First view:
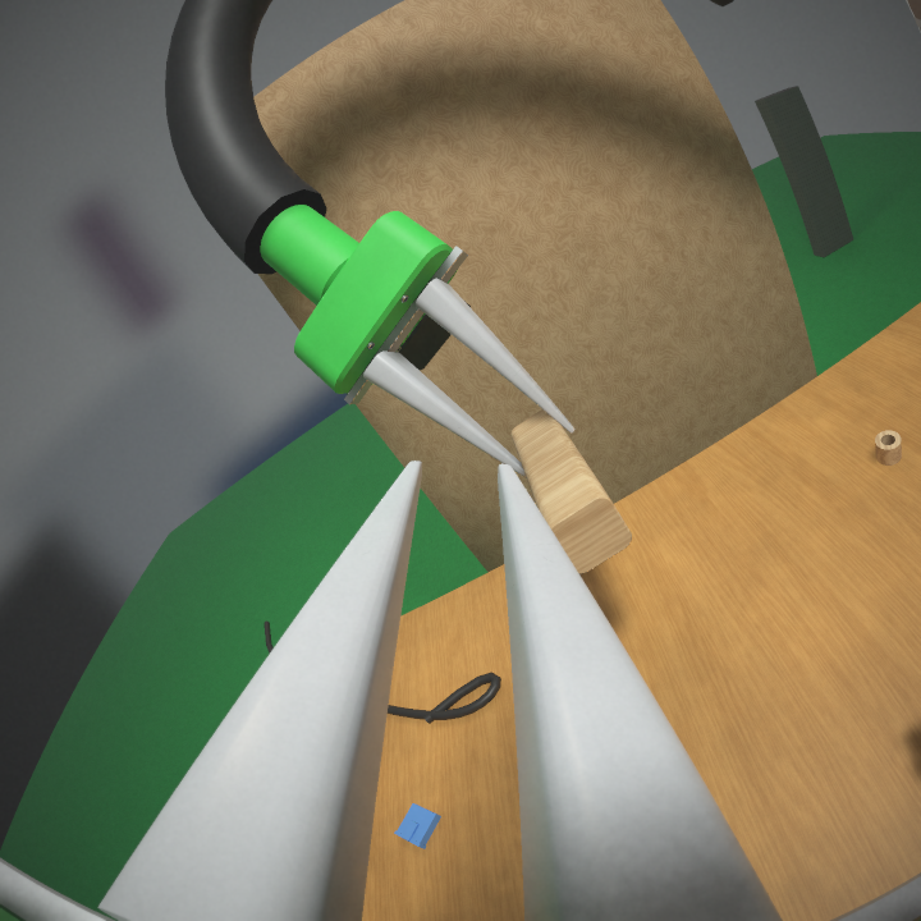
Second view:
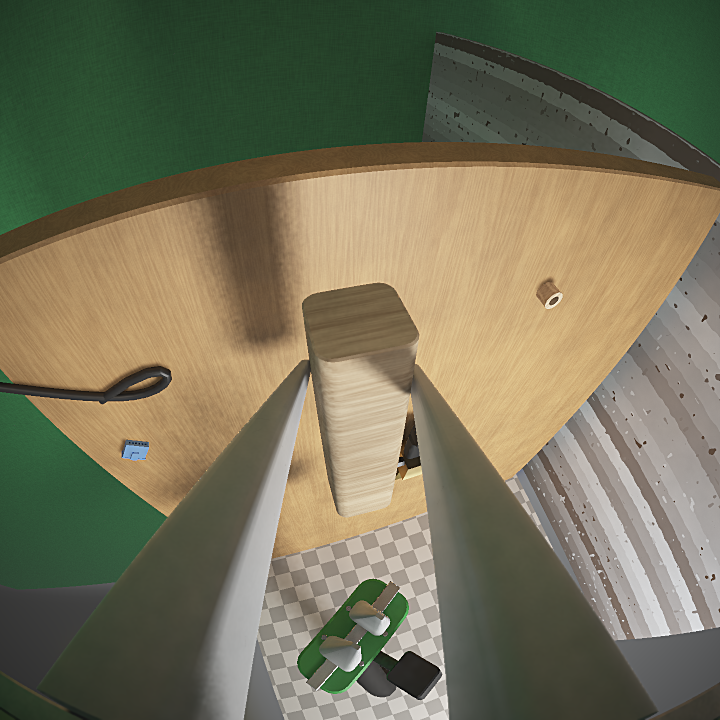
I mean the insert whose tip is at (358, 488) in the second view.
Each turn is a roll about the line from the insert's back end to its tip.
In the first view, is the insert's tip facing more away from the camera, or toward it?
toward

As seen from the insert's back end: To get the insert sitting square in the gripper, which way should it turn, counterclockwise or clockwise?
clockwise
